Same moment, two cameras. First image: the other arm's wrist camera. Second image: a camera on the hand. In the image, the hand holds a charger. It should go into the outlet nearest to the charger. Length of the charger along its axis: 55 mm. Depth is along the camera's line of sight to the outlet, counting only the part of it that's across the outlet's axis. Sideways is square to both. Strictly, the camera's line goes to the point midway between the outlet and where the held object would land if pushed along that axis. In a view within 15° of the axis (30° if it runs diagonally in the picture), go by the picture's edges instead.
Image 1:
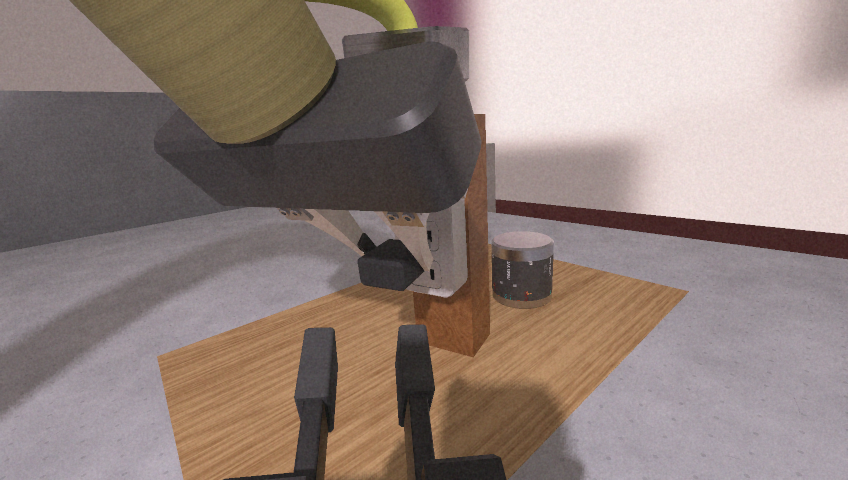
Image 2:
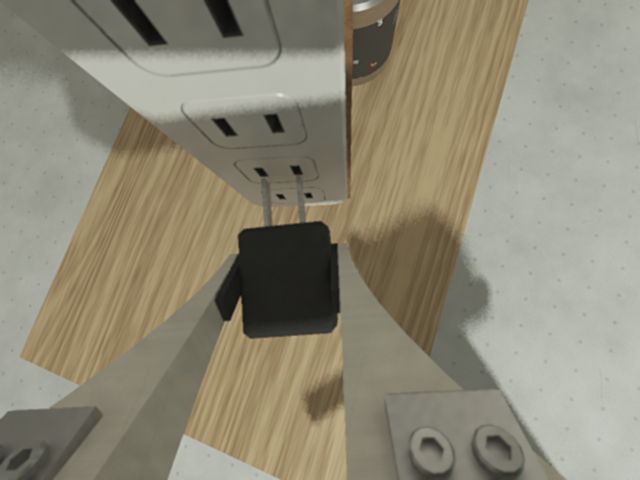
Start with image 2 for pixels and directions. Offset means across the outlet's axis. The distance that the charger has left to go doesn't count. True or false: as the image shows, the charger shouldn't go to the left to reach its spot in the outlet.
False
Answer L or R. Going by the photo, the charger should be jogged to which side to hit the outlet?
L
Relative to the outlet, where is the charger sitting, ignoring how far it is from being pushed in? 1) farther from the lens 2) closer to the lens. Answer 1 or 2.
1
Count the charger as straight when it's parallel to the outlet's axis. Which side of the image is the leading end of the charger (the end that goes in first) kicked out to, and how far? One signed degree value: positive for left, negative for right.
4°
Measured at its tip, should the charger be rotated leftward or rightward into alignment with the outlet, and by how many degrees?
Rightward, 4°
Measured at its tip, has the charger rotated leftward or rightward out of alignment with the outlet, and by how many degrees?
Leftward, 4°
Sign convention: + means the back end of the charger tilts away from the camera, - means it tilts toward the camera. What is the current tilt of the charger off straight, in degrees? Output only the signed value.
+2
